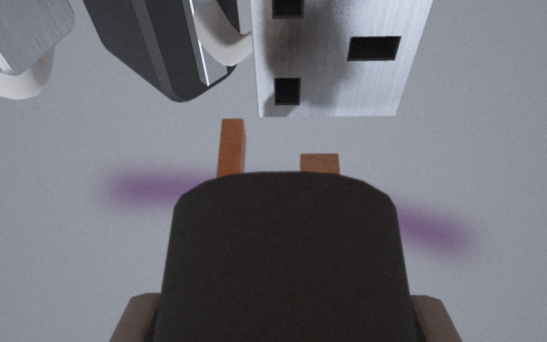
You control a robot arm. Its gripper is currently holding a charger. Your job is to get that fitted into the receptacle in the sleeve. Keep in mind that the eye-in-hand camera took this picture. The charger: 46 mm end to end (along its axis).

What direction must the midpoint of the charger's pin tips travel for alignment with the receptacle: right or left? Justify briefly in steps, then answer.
Tip at x=283, y=157, receptacle at x=335, y=49
Gap along the axis ≈ 13.0 mm
Pushed straight in, it lands at x=283, y=114
Its miss has a component of 55.6 px left
Scale that way ≈ 4.61 px/mm
Offset = 55.6 / 4.61 = 12.1 mm
=> Right
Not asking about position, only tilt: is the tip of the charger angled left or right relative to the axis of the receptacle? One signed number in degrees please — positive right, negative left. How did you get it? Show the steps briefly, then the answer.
Tip at x=283, y=157
30 mm back along its center line: x=284, y=299
If it were straight, that would be at x=285, y=294
The difference has a component of 3.0 px left
At about 5.69 px/mm, that's 3.0 / 5.69 = 0.5 mm
Its back end leans asin(0.5 / 30) = 1° that way, so its tip points right
=> 1
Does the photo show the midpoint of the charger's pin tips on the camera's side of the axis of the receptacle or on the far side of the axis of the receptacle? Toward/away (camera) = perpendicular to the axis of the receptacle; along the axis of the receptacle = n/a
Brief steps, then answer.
Tip at x=283, y=157, receptacle at x=335, y=49
Gap along the axis ≈ 13.0 mm
Pushed straight in, it lands at x=283, y=114
Its miss has a component of 59.4 px away from the camera
Scale that way ≈ 3.53 px/mm
Offset = 59.4 / 3.53 = 16.8 mm
=> Far side
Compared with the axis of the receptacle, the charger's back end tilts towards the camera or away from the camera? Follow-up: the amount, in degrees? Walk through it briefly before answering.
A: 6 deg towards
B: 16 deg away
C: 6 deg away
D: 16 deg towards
Tip at x=283, y=157
30 mm back along its center line: x=284, y=299
If it were straight, that would be at x=285, y=294
The difference has a component of 6.3 px away from the camera
At about 1.96 px/mm, that's 6.3 / 1.96 = 3.2 mm
Its back end leans asin(3.2 / 30) = 6° that way, so its tip points towards the camera
=> C
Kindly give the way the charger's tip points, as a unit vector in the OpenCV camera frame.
[0.01, -0.87, 0.50]
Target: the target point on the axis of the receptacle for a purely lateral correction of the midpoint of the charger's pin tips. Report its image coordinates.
x=341, y=94
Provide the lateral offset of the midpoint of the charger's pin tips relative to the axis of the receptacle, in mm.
20.7 mm
